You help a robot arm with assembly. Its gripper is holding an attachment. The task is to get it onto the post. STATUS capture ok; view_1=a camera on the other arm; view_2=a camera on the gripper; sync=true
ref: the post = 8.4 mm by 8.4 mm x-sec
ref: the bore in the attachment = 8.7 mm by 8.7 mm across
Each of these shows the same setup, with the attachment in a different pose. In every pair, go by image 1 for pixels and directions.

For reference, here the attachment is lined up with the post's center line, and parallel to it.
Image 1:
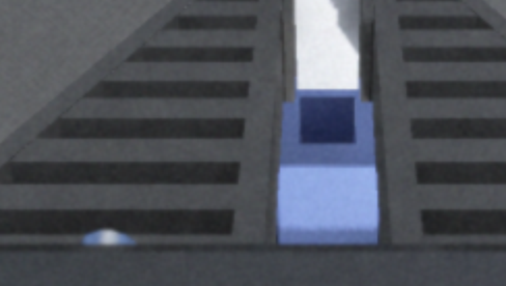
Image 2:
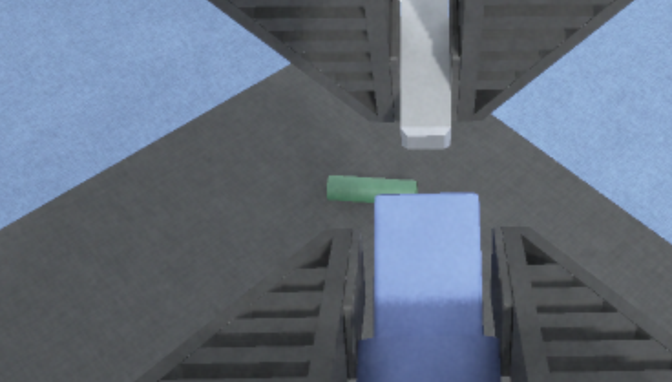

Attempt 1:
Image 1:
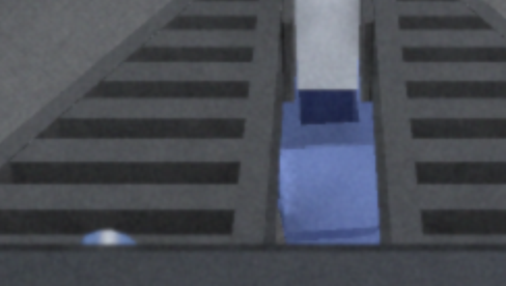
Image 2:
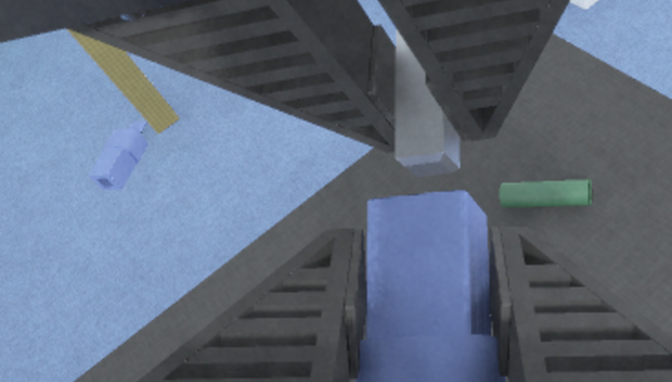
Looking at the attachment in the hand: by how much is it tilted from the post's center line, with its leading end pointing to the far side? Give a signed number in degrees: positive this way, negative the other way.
0
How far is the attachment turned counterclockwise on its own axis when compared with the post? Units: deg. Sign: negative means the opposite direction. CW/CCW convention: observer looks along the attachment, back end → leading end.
-4
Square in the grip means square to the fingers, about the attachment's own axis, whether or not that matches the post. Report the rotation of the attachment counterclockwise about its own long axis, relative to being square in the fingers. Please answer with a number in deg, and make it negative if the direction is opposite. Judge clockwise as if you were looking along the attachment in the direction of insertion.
+16
